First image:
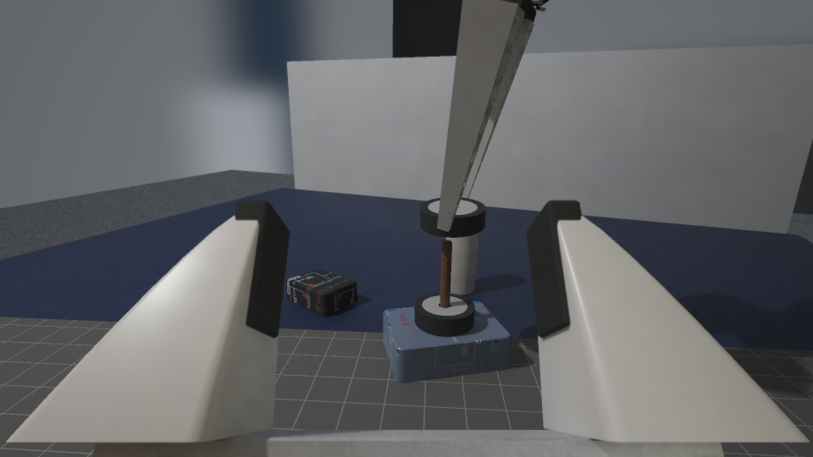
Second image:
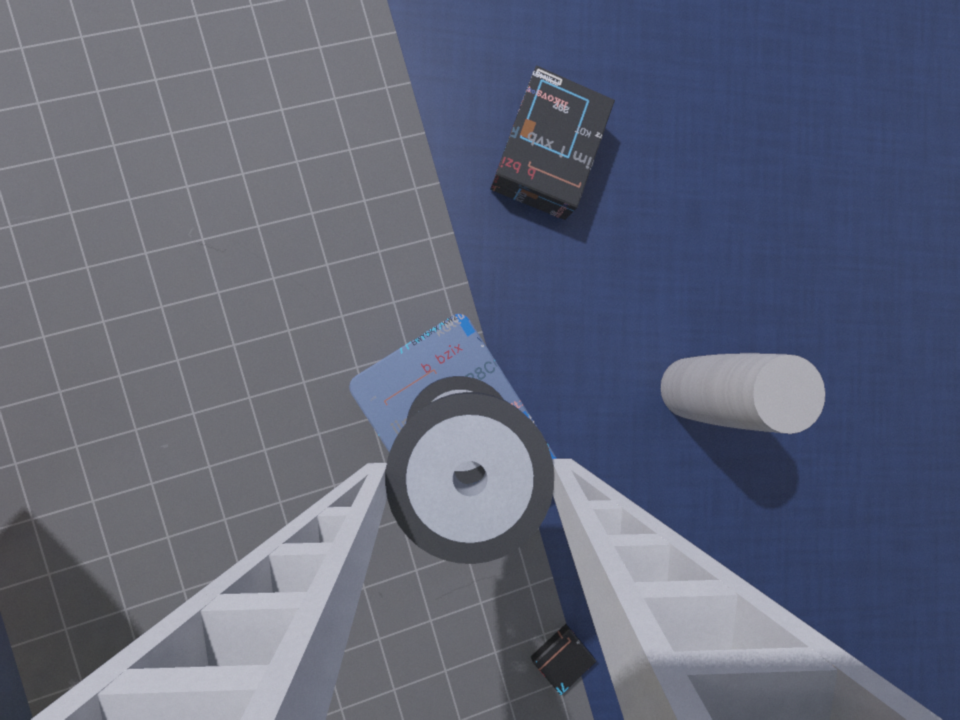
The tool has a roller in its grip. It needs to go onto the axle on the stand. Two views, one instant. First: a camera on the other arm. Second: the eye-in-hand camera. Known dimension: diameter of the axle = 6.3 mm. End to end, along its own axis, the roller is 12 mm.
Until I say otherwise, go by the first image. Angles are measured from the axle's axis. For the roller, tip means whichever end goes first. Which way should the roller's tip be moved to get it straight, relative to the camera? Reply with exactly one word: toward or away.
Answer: toward
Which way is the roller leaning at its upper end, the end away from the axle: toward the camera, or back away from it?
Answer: Toward the camera
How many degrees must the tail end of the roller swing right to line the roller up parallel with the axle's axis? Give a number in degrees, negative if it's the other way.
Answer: 1
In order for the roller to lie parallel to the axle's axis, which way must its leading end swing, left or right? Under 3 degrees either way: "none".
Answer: none
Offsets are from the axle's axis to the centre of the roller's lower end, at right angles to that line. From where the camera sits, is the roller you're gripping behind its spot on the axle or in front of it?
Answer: In front
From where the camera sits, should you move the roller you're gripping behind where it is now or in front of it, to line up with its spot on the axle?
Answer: Behind
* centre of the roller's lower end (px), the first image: x=452, y=225
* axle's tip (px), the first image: x=447, y=241
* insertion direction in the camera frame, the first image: [-0.01, 0.96, 0.28]
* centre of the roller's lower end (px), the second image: x=469, y=468
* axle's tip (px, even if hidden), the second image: x=474, y=448
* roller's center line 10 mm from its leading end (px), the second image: x=469, y=477
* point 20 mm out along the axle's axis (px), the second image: x=484, y=461
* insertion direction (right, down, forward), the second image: [-0.13, 0.02, 0.99]
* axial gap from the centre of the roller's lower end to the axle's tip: 11 mm
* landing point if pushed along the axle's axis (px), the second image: x=465, y=461
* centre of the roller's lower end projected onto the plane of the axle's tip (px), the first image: x=451, y=242
